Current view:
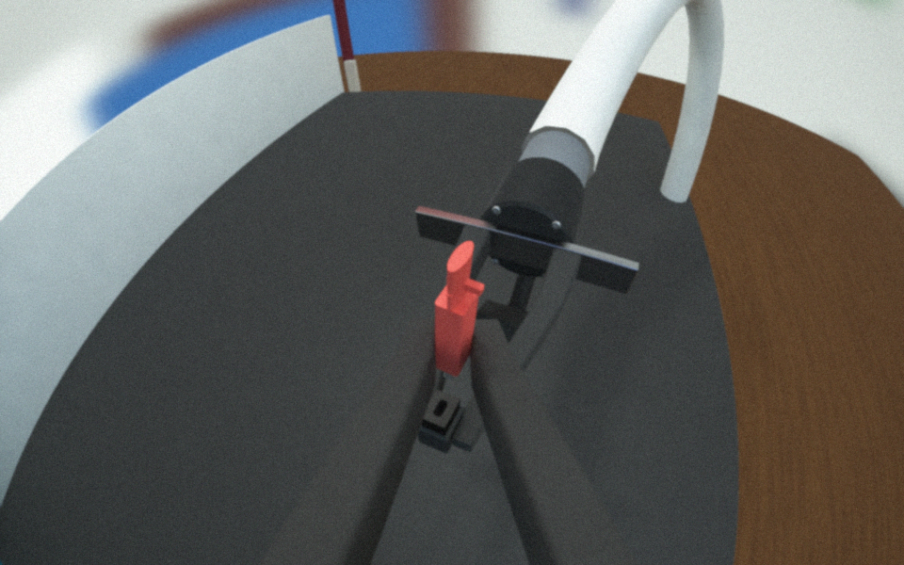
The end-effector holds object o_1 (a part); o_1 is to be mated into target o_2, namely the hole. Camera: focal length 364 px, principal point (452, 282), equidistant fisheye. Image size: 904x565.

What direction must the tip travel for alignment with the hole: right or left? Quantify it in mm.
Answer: 4.1 mm left

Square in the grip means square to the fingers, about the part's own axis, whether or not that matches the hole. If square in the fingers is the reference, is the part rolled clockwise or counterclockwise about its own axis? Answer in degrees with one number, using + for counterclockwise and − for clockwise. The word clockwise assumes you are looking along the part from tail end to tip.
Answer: -26

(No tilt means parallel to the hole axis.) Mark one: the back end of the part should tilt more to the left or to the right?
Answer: left

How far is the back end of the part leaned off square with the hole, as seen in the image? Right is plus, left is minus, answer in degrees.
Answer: 2°

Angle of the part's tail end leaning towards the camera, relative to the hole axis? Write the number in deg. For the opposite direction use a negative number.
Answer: 6

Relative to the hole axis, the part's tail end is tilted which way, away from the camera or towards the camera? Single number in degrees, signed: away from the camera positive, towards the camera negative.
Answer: -6

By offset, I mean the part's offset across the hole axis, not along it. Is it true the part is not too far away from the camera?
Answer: Yes

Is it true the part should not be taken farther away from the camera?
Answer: No

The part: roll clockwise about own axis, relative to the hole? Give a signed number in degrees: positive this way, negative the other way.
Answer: 1

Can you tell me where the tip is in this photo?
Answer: (451, 370)

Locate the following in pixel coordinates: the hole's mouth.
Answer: (440, 408)

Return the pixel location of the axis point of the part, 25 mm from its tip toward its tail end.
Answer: (455, 325)

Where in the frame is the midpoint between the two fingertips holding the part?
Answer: (453, 337)

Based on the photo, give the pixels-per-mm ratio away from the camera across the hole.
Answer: 2.3

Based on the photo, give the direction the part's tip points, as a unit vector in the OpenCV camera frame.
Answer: [-0.04, 0.66, 0.75]

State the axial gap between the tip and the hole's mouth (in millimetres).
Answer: 28.2

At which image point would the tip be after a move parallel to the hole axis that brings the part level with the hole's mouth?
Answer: (451, 411)
